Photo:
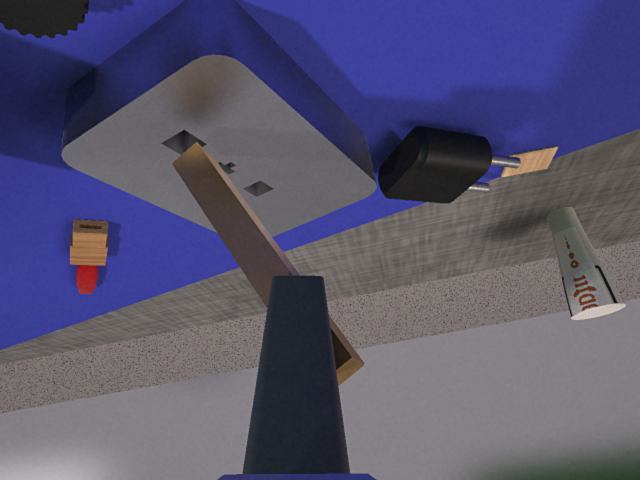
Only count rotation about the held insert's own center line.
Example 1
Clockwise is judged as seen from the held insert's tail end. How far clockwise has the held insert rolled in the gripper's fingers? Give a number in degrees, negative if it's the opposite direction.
-28

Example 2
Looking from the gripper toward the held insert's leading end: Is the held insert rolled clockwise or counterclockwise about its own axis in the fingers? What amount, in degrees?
Counterclockwise, 28°

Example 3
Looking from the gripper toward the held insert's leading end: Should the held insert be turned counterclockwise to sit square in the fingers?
No
